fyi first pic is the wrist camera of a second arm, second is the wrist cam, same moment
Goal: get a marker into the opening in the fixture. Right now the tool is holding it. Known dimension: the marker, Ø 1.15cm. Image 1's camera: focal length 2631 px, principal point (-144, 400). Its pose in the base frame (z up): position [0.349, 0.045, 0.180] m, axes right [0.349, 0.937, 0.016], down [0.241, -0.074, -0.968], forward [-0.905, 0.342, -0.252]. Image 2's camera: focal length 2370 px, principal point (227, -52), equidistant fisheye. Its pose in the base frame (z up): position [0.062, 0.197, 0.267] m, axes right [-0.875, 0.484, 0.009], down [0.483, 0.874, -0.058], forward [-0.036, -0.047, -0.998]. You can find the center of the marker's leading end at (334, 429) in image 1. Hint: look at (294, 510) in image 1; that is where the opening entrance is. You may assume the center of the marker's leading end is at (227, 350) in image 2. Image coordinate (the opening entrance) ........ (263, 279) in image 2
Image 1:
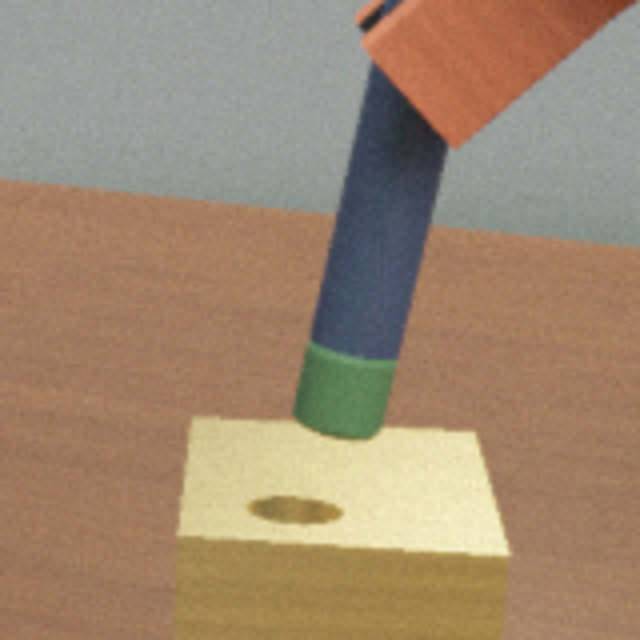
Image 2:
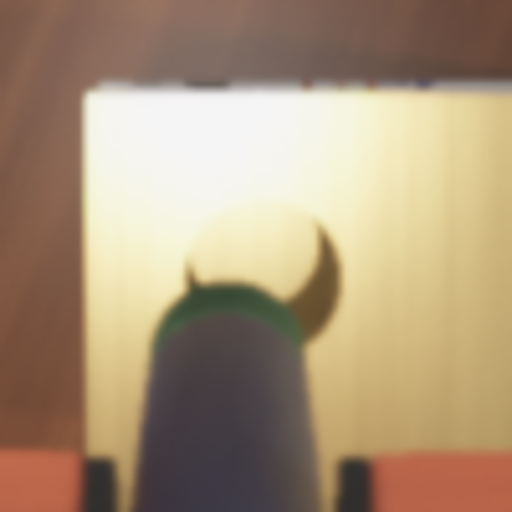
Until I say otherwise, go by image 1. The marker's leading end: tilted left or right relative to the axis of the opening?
Left

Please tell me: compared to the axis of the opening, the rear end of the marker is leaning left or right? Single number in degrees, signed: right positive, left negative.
9

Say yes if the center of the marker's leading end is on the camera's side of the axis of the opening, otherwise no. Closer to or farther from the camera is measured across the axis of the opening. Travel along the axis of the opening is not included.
Yes

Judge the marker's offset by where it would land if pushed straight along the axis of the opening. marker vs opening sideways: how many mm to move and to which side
4.4 mm, left

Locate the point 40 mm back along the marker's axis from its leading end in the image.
(406, 121)

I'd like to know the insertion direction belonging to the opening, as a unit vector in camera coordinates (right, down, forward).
[-0.02, 0.97, 0.25]

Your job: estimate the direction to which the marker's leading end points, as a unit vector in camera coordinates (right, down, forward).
[-0.17, 0.95, 0.28]

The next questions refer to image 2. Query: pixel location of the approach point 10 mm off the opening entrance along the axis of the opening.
(266, 290)

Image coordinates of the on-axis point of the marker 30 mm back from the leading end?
(227, 479)

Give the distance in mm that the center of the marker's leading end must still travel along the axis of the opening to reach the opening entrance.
11.9 mm

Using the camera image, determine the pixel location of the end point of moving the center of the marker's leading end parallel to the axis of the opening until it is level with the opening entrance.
(225, 333)

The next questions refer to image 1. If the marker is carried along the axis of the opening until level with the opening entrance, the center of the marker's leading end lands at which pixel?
(329, 519)
